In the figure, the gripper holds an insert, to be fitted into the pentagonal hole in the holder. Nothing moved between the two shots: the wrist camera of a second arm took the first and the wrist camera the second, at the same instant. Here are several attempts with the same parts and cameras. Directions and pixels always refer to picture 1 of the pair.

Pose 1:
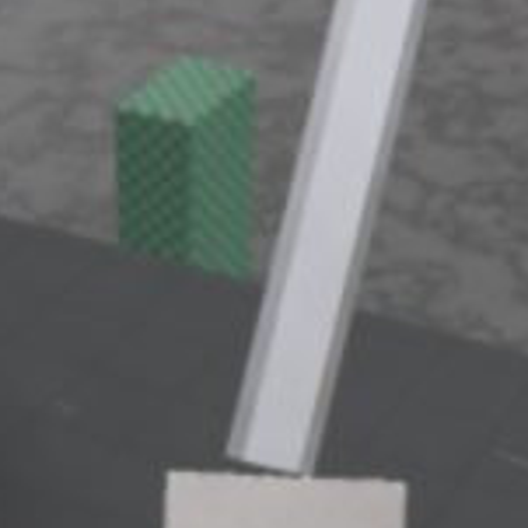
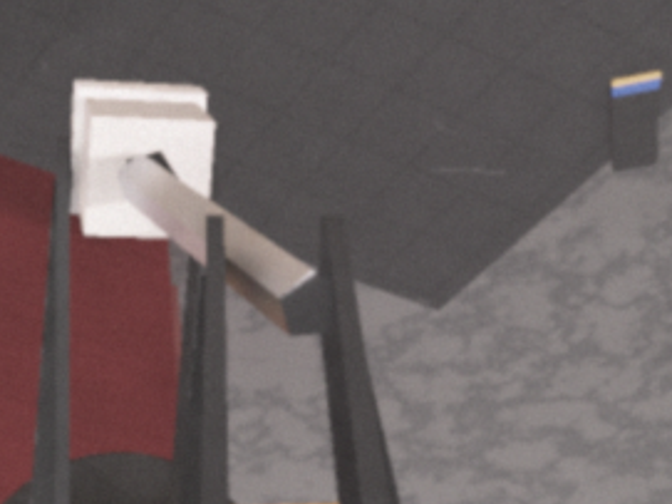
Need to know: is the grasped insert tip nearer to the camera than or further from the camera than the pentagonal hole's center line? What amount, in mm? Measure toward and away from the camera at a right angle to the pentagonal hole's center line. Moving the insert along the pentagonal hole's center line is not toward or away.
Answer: 0.1 mm further
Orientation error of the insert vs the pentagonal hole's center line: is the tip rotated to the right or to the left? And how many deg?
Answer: 11° left

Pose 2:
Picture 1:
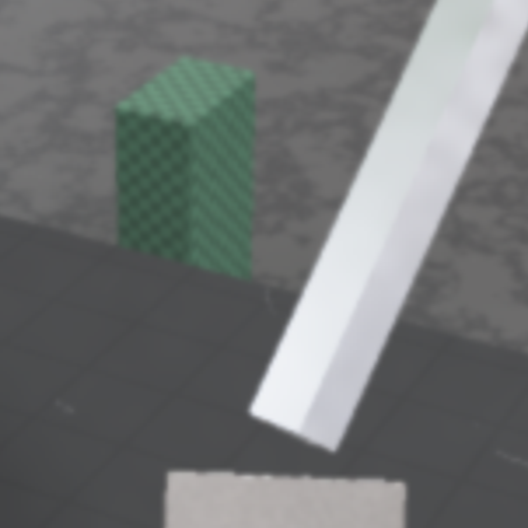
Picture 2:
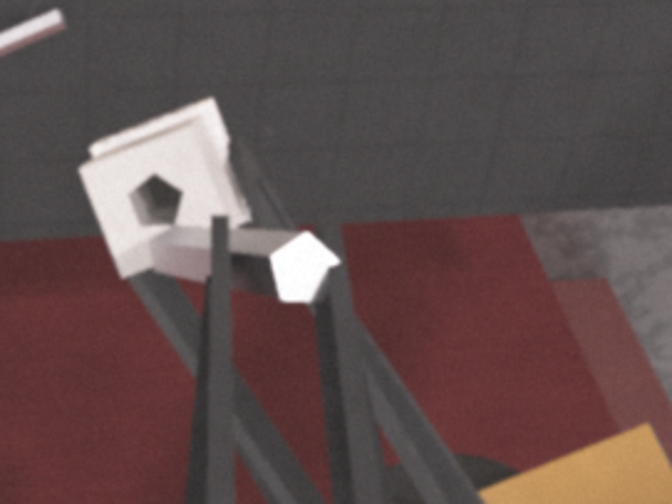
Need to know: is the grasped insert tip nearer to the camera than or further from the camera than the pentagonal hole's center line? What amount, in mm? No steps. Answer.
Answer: 7.4 mm nearer
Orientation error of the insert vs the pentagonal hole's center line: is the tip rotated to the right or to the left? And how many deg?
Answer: 22° left
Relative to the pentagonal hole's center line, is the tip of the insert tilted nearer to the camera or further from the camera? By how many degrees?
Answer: 2° nearer

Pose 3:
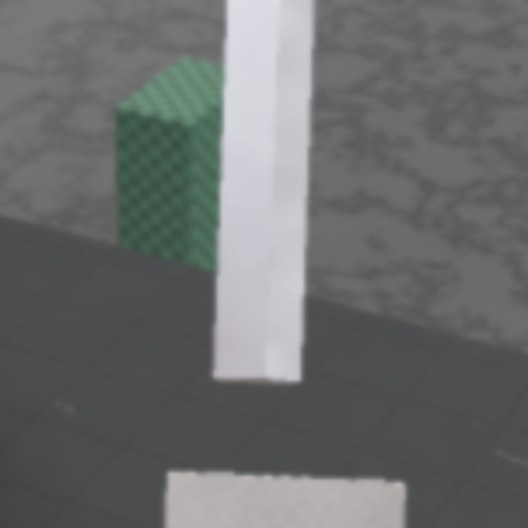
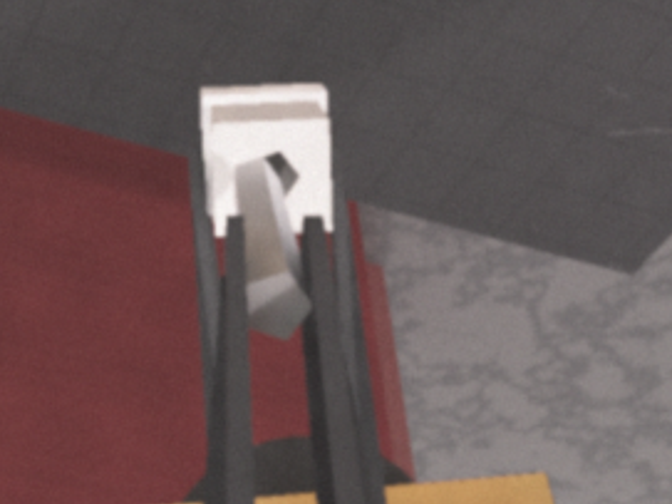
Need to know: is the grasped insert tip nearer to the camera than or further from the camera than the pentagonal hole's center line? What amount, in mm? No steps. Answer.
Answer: 1.5 mm further
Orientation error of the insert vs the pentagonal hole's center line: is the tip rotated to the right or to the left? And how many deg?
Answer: 0°
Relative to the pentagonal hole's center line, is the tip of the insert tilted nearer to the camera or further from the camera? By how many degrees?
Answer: 1° nearer

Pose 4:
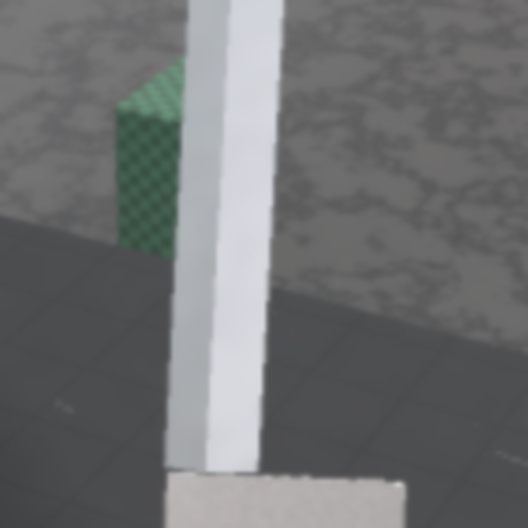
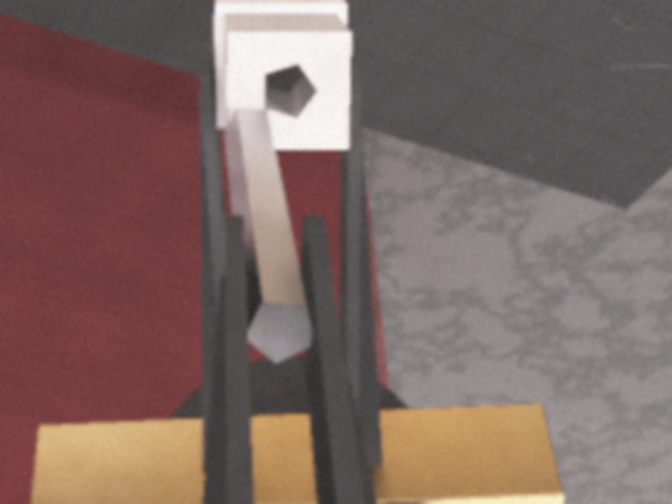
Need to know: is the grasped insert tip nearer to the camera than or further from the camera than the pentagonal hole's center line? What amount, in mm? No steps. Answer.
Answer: 5.6 mm nearer
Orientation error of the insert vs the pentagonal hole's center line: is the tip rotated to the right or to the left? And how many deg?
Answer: 1° left
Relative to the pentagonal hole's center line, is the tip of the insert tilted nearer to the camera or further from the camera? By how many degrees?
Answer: 6° further
